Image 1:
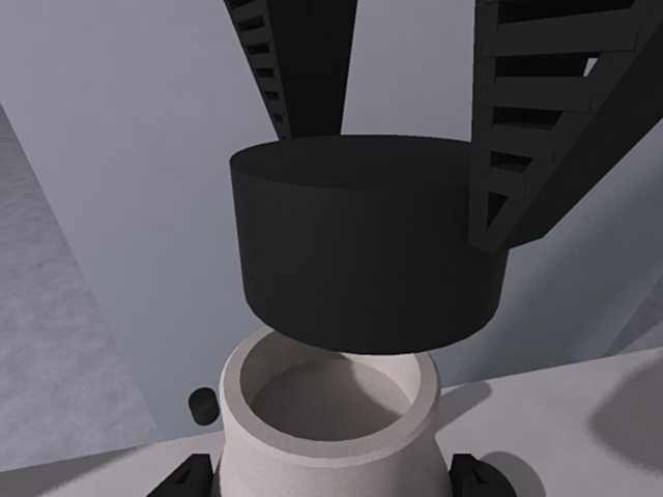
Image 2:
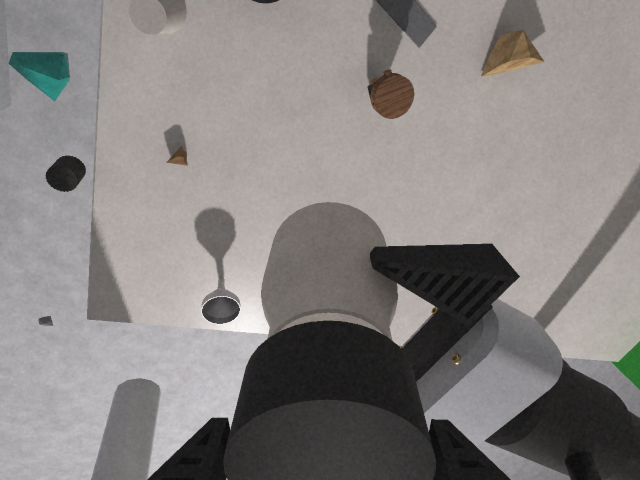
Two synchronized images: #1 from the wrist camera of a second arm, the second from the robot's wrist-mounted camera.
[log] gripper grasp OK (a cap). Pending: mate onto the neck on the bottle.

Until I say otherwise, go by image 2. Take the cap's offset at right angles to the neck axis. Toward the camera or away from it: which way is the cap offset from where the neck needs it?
Toward
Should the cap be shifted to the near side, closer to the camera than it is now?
No
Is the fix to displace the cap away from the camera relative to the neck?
Yes
